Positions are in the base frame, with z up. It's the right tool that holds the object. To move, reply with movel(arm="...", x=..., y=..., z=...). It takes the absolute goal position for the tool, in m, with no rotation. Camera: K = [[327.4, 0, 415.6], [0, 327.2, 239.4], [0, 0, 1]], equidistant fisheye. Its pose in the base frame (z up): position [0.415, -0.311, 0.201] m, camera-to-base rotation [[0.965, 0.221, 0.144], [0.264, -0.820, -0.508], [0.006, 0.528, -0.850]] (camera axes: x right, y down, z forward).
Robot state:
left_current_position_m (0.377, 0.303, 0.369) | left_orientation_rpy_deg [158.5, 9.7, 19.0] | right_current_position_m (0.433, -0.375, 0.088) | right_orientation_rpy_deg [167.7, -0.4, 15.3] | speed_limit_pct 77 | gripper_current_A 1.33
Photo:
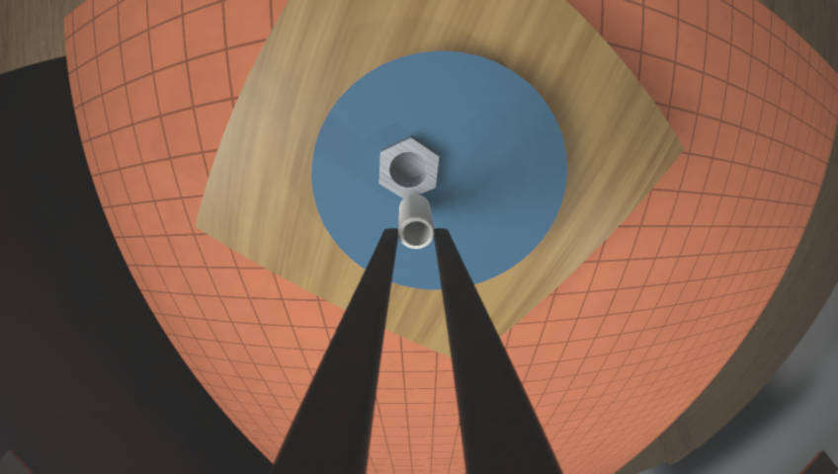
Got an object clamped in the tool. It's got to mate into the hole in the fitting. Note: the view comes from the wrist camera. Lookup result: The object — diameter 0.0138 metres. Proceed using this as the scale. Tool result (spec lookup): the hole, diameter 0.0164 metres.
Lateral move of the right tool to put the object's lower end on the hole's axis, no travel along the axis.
movel(arm="right", x=0.426, y=-0.359, z=0.088)
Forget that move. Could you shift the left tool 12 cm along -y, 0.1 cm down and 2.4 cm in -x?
movel(arm="left", x=0.353, y=0.183, z=0.368)
